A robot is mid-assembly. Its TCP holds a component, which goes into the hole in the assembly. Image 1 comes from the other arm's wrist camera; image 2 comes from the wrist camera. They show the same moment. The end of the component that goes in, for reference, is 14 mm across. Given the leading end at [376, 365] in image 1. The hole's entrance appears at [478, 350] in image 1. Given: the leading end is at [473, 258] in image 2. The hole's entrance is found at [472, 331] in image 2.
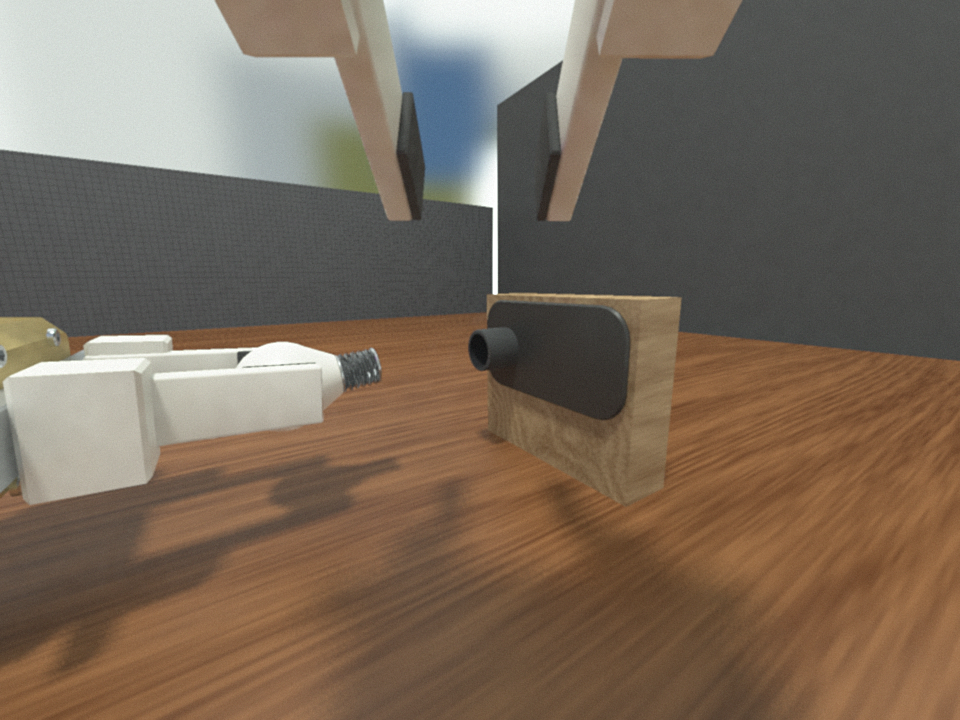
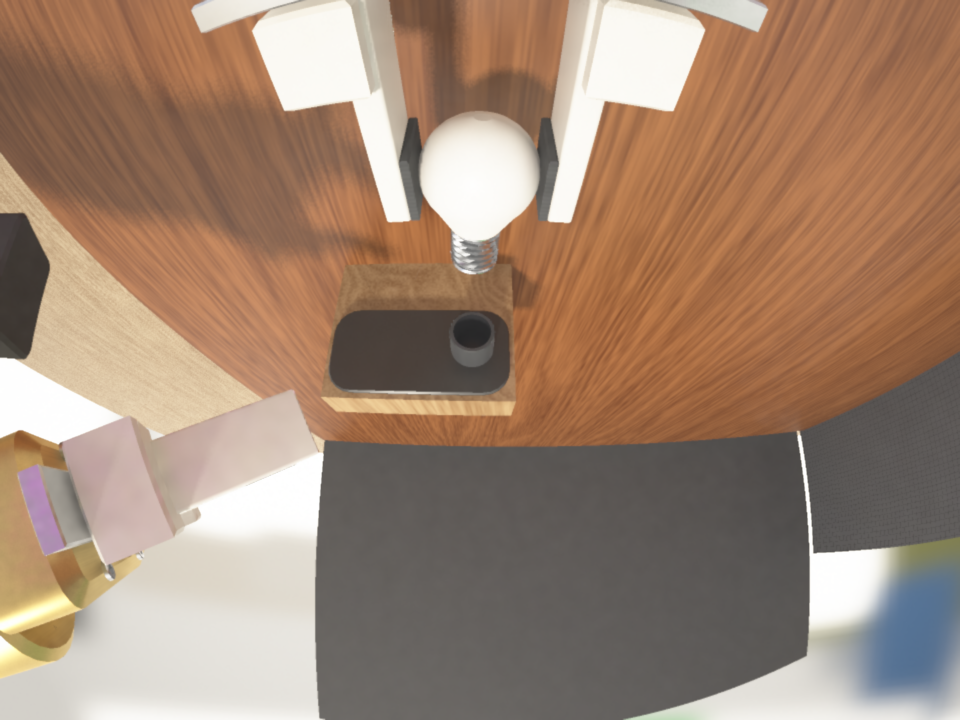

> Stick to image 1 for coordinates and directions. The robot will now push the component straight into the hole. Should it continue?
Not yet. Tilt the component's tail end 6° toward the top of the picture and 3° to the near side, pivoting on its leading end. Move the component 1 mm toward the top of the picture and 1 mm to the near side. Then push it straight in.
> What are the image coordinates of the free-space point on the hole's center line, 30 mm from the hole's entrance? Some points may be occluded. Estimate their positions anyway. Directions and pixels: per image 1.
[414, 358]
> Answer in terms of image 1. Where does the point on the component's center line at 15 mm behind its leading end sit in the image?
[334, 374]
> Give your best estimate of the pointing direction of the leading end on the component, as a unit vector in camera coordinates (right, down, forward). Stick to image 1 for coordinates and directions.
[0.85, -0.22, 0.48]
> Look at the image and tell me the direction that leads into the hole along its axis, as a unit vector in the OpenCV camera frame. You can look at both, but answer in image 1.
[0.84, -0.12, 0.53]
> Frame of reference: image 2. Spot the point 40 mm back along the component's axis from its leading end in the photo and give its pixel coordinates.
[481, 139]
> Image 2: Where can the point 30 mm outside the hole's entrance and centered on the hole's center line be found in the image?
[472, 288]
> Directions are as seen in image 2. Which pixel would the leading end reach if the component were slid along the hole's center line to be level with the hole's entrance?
[473, 329]
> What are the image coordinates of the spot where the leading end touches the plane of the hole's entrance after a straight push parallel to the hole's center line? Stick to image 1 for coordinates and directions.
[478, 352]
